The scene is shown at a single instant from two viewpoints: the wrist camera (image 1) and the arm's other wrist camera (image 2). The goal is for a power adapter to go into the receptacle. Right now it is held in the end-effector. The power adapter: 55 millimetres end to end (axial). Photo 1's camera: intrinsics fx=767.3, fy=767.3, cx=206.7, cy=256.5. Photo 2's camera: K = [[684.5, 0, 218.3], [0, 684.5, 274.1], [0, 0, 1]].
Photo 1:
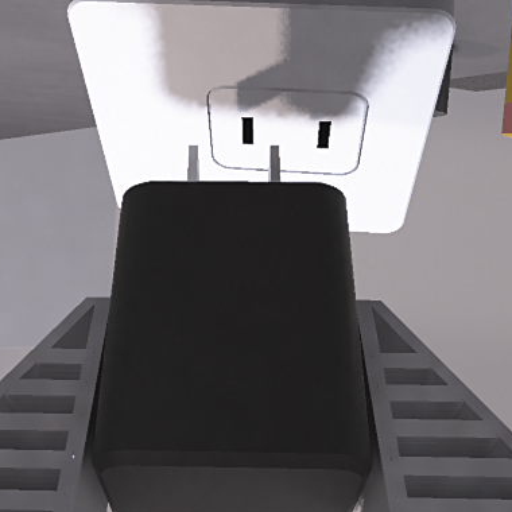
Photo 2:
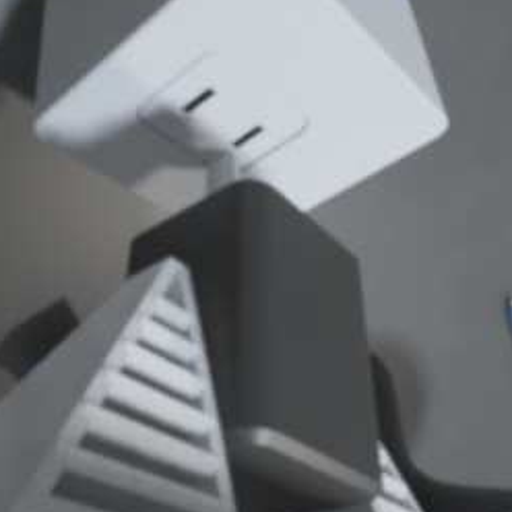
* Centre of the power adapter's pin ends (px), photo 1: (233, 156)
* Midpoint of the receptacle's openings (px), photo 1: (285, 133)
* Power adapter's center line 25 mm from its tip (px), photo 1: (232, 288)
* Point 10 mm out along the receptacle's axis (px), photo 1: (281, 180)
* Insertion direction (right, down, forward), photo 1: [0.12, -0.84, 0.53]
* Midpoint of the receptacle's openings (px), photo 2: (224, 119)
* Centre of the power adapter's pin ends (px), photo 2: (246, 179)
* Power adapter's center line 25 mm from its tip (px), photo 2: (245, 298)
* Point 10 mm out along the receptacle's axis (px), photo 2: (228, 163)
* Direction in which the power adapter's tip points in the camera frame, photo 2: [0.03, -0.82, 0.57]
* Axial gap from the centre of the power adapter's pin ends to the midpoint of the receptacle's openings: 7.7 mm
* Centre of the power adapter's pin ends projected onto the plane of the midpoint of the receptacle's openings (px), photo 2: (242, 147)
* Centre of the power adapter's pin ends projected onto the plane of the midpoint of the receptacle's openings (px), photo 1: (238, 120)
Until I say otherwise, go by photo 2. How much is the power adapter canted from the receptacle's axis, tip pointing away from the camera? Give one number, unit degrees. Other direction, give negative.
3.4
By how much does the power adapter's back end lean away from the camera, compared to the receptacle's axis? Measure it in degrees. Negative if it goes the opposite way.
-3.4
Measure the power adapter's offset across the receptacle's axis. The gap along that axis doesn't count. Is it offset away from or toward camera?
Away
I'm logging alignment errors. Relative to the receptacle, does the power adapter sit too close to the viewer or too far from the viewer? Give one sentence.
It sits too far from the viewer.
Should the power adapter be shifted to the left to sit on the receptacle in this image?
Yes
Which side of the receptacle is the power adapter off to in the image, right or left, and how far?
Right, 2.8 mm
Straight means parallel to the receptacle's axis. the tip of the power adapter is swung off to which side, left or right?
right
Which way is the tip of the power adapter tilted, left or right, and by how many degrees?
Right, 5.0 degrees
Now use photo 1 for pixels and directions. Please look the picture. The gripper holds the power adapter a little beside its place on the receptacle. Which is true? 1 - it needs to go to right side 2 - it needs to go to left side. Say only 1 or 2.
1
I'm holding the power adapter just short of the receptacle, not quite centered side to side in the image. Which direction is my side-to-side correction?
Rightward.
